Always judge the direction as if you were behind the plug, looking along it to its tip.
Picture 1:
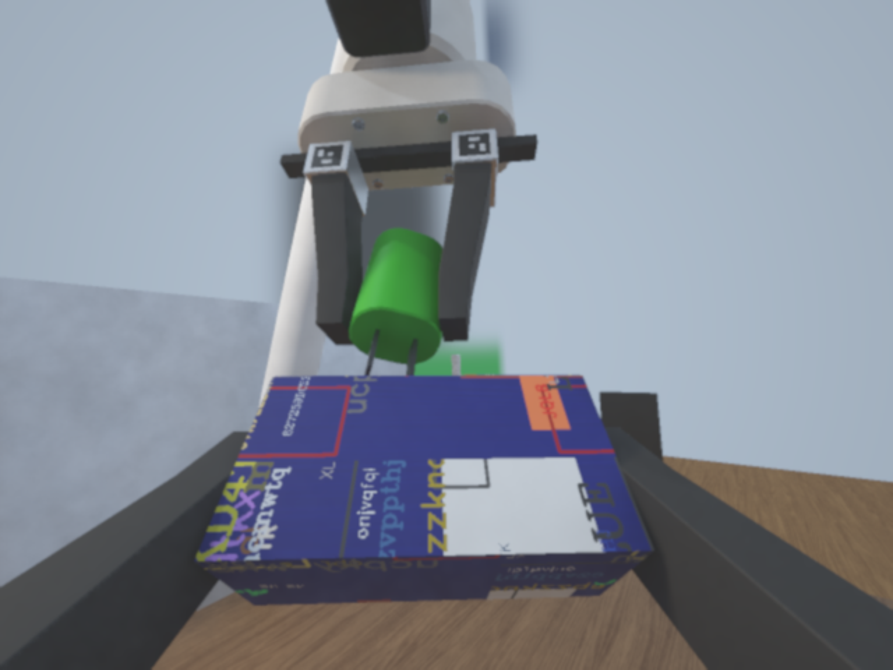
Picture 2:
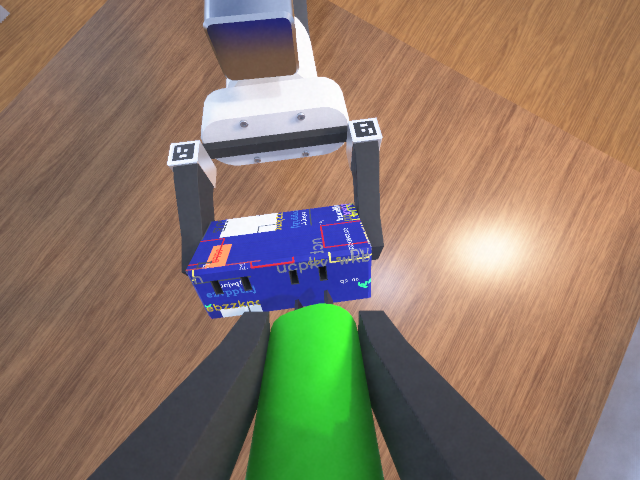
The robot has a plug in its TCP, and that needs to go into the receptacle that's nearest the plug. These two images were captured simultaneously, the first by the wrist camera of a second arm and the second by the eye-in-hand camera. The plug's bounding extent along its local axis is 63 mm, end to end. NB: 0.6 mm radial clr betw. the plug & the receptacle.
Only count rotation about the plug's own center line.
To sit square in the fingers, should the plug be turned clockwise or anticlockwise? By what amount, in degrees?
Clockwise, 23°
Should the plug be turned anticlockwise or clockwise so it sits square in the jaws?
Clockwise
